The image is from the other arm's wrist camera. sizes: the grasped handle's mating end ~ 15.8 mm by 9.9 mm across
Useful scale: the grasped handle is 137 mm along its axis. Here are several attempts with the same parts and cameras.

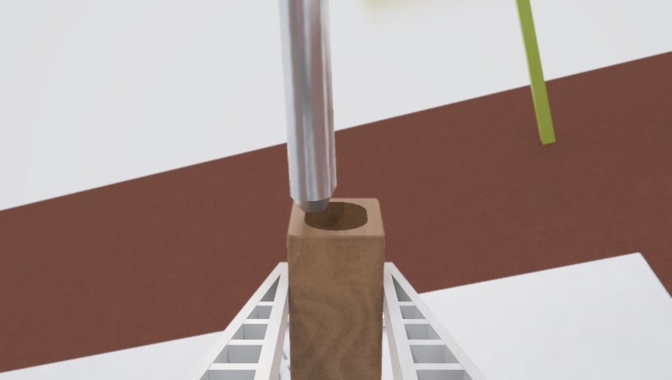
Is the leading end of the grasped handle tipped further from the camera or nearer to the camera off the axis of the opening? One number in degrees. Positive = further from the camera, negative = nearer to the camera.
2
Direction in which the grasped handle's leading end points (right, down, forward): [0.04, 0.94, 0.33]

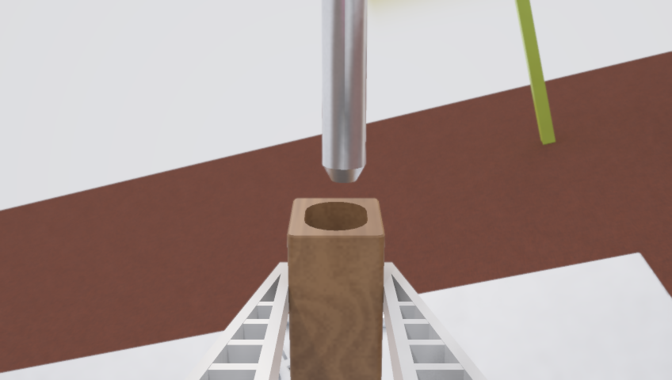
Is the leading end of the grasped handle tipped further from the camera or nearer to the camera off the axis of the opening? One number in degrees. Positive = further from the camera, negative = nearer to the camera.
0
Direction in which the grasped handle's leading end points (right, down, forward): [0.00, 0.96, 0.29]

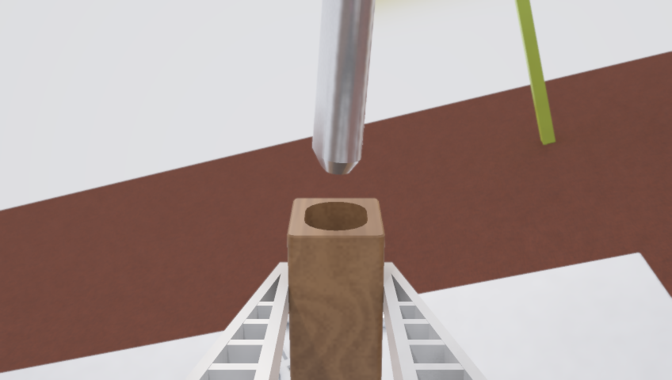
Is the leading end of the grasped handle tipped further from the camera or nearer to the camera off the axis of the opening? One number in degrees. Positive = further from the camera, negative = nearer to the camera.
4
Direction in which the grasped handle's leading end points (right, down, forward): [-0.08, 0.93, 0.36]

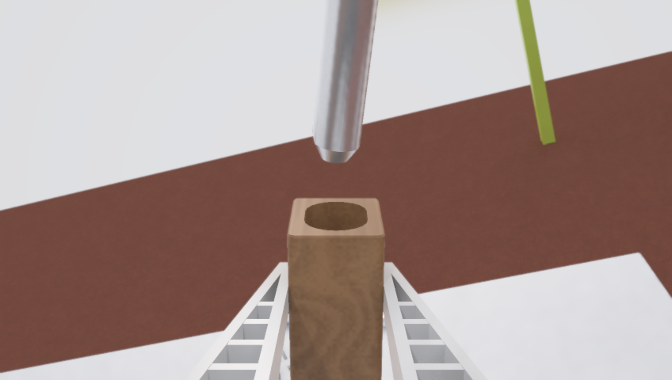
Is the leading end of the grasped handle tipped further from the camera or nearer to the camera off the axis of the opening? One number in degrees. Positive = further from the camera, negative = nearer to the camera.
9
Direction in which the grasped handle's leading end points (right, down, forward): [-0.10, 0.90, 0.43]

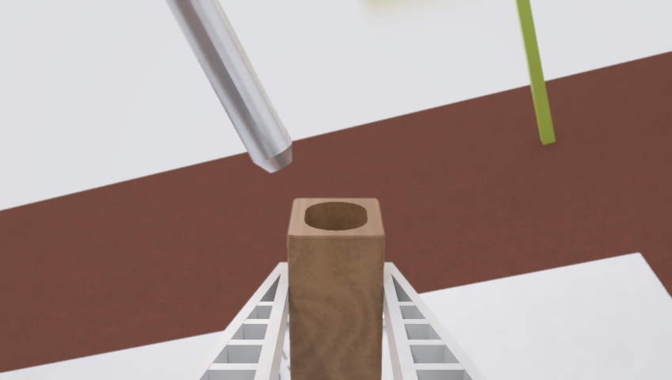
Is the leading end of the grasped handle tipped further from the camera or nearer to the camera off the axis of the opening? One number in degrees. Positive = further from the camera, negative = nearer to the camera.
1
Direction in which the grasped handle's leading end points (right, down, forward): [0.44, 0.85, 0.30]

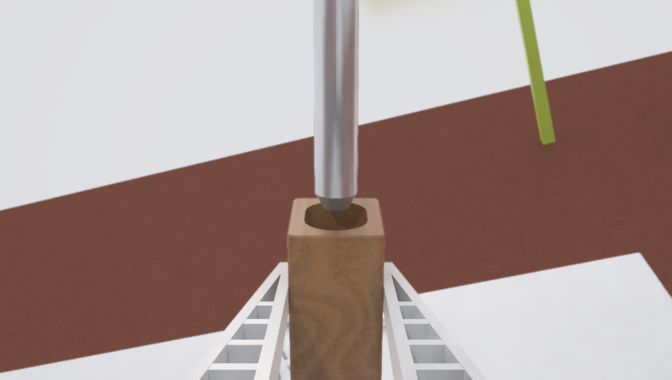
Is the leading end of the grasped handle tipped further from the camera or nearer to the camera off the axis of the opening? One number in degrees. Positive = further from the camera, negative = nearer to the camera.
0
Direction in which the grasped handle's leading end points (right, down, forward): [0.00, 0.96, 0.29]

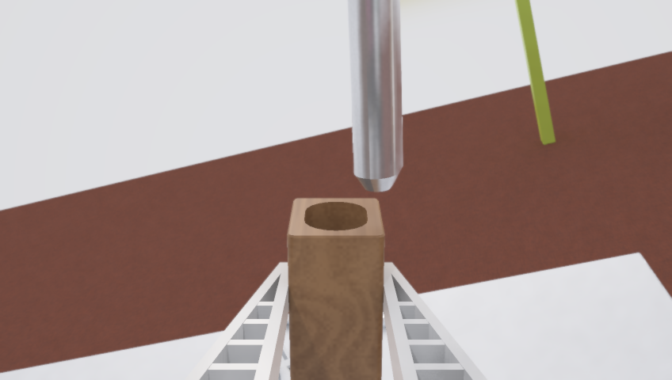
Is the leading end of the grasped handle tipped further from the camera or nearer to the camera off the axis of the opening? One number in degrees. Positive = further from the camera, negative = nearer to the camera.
1
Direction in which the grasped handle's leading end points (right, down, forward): [0.05, 0.95, 0.31]

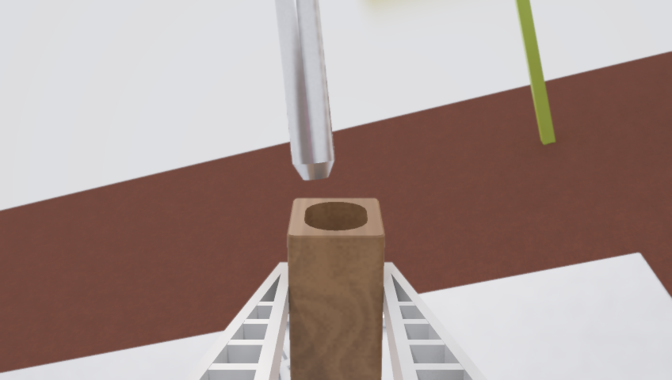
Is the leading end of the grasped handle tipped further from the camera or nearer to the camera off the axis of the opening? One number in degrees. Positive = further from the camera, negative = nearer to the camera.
-10
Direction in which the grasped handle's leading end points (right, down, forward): [0.10, 0.99, 0.13]
